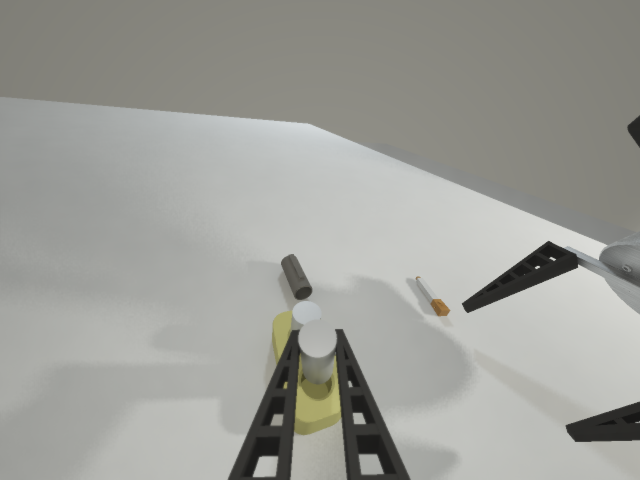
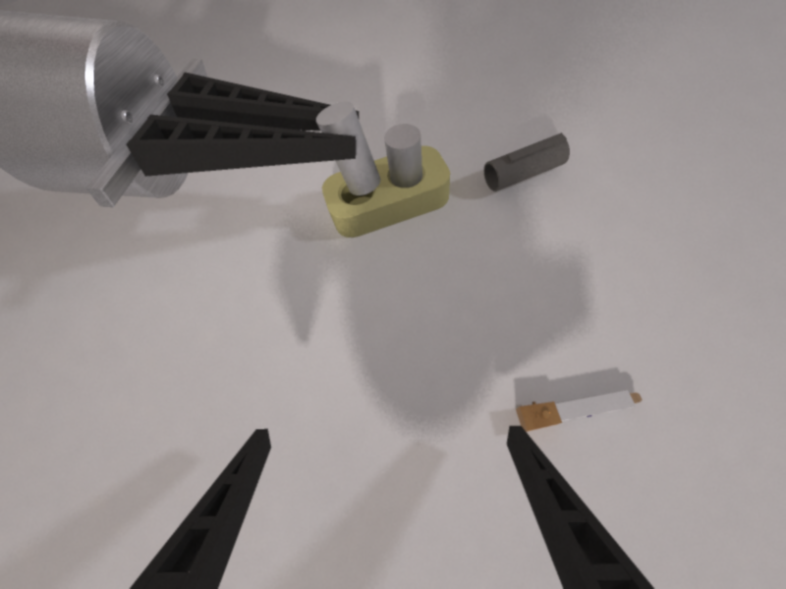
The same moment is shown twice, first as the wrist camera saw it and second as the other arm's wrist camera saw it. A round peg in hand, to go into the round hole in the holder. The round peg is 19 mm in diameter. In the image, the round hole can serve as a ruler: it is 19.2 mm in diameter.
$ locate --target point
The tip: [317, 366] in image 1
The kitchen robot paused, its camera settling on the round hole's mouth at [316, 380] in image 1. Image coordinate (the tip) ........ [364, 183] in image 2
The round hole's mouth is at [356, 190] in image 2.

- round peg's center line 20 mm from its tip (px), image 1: [317, 354]
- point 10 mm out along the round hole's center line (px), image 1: [319, 371]
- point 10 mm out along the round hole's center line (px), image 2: [353, 177]
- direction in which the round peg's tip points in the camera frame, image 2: [0.28, 0.55, 0.79]
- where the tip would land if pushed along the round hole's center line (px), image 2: [366, 189]
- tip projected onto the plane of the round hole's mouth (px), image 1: [316, 370]
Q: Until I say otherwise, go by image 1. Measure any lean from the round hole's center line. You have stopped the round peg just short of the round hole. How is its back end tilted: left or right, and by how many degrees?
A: Left, 5°
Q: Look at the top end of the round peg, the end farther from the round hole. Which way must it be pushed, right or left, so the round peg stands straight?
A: Right
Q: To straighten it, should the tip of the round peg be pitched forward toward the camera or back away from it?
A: The tip should be pitched forward toward the camera.
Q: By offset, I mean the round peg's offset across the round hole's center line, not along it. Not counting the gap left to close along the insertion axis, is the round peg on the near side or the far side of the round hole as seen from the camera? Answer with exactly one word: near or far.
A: far
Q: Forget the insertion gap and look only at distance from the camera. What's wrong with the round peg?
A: Too far from the camera.
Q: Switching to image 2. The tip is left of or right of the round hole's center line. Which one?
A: right
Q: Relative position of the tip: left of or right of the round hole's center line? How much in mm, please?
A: 5.4 mm right
